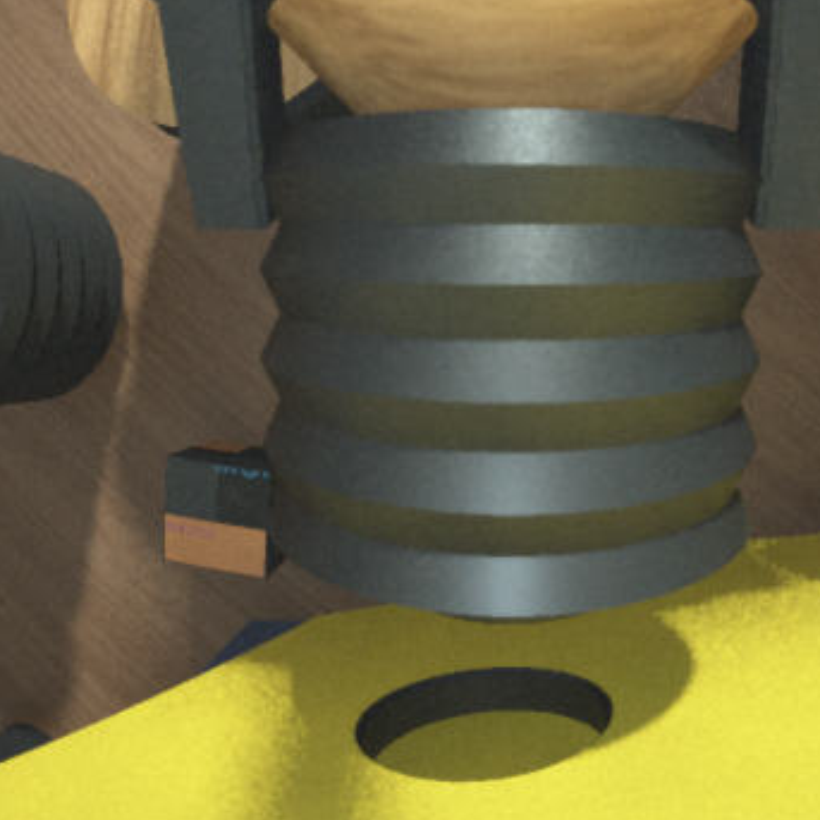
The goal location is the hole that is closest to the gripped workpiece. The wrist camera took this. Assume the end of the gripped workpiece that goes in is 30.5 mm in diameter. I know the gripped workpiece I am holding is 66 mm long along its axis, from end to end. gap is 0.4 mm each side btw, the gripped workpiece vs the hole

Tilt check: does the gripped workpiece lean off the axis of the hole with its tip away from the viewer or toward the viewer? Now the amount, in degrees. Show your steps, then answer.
If it were straight, the gripped workpiece would be seen about 73° from end-on
It's seen about 66° from end-on
Its tail end leans 73 - 66 = 7° toward the viewer, so its tip points away from the viewer
=> Away, 7°
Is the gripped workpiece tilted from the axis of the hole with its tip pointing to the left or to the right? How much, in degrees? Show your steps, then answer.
Tip at (509, 571)
50 mm back along its center line: (511, 165)
If it were straight, that would be at (466, 173)
The difference has a component of 43.3 px to the right
At about 8.28 px/mm, that's 43.3 / 8.28 = 5.2 mm
Its tail end leans asin(5.2 / 50) = 6° that way, so its tip points to the left
=> Left, 6°
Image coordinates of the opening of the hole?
(483, 717)
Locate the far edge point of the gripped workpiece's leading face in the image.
(502, 531)
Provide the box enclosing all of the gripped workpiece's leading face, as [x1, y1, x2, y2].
[391, 531, 626, 623]
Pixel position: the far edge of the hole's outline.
(479, 671)
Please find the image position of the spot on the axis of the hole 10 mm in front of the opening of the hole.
(474, 650)
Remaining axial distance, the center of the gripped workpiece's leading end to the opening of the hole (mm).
20.3 mm
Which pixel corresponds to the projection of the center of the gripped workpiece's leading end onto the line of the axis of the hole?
(464, 576)
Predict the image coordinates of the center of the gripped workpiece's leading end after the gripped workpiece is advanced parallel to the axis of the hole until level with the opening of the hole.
(526, 713)
